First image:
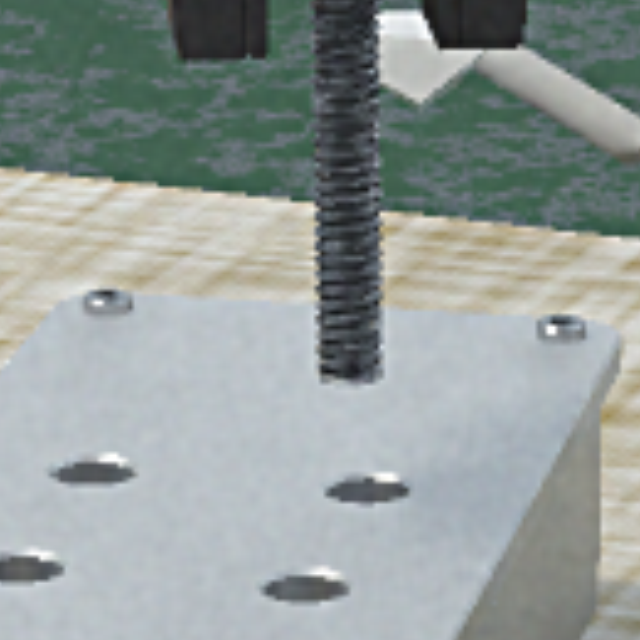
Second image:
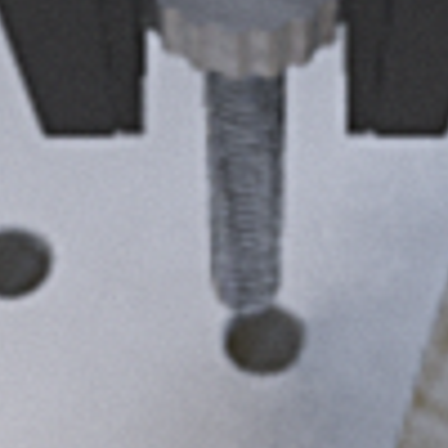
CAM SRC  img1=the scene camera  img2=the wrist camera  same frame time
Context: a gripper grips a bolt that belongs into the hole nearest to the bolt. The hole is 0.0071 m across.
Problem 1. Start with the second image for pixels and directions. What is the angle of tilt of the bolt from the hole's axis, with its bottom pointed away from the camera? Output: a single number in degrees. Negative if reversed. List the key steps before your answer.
Bottom at (246, 285)
30 mm back along its center line: (245, 65)
If it were straight, that would be at (245, 82)
The difference has a component of 17.5 px further from the camera
At about 12.03 px/mm, that's 17.5 / 12.03 = 1.5 mm
Its tail end leans asin(1.5 / 30) = 3° that way, so its bottom points nearer to the camera
Answer: -3
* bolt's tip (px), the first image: (349, 377)
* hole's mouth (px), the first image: (367, 487)
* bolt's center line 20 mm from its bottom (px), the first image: (346, 142)
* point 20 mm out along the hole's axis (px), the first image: (366, 260)
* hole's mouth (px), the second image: (263, 337)
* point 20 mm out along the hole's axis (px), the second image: (264, 225)
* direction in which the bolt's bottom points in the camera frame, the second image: [-0.01, 0.48, 0.88]
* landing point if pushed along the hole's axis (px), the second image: (246, 337)
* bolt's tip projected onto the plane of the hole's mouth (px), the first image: (350, 488)
